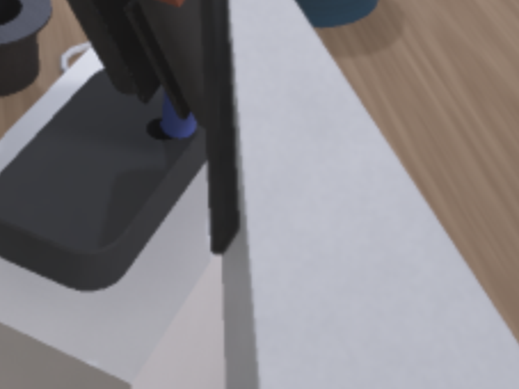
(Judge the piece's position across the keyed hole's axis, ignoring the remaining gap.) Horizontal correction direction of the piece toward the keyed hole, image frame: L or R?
L
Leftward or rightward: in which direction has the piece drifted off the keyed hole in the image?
Rightward
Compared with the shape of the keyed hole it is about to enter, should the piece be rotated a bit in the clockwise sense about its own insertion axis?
No
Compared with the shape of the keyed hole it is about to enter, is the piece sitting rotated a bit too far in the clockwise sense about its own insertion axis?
Yes
